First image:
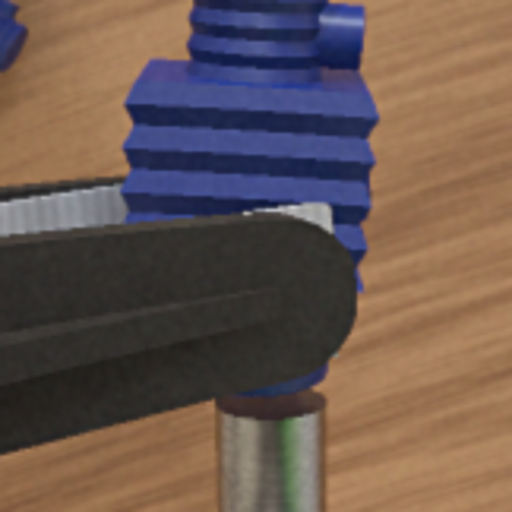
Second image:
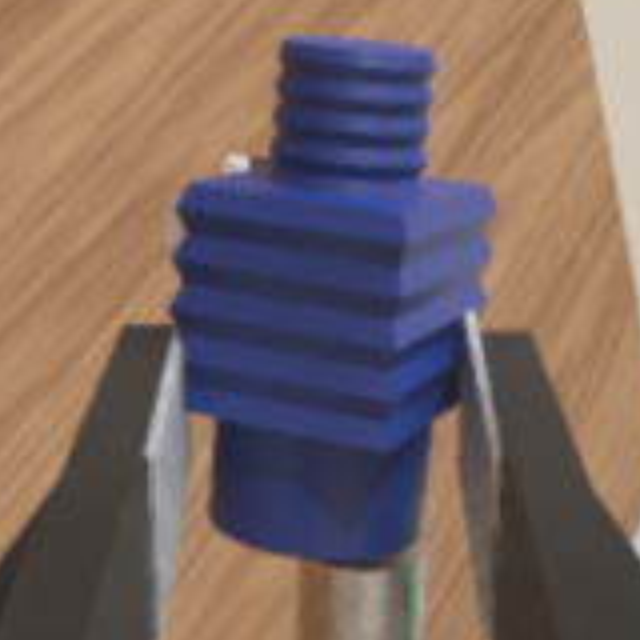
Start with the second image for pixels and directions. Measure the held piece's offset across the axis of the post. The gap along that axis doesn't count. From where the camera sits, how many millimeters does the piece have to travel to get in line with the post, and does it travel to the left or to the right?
4.6 mm, to the right

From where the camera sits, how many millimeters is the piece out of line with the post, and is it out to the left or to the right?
4.6 mm, to the left

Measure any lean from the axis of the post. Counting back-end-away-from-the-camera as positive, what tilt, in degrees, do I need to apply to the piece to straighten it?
-4 degrees

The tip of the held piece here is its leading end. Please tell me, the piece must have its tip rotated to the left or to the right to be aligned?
To the right.

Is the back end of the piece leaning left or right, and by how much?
Right, 2°

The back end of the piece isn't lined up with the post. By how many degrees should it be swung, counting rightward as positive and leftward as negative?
-2°

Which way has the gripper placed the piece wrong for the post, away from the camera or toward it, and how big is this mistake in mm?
Toward the camera, 2.2 mm.

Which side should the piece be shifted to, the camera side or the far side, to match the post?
The far side, 2.2 mm.

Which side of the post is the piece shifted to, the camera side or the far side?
The camera side, 2.2 mm.
